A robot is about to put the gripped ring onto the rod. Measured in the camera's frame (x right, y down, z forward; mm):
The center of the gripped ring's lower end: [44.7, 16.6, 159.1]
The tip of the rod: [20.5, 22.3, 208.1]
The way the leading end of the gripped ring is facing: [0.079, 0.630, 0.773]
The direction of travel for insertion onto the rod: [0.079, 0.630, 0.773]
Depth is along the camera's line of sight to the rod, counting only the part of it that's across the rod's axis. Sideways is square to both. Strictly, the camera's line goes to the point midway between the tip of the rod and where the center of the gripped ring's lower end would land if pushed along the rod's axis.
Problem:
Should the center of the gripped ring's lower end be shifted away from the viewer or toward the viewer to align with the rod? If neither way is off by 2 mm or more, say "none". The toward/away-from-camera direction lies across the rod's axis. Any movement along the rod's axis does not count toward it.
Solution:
Away
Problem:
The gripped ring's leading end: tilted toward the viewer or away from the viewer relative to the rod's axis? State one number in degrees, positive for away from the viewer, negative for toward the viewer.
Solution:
0
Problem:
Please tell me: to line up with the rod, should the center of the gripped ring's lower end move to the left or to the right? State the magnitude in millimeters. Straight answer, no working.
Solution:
32 mm left
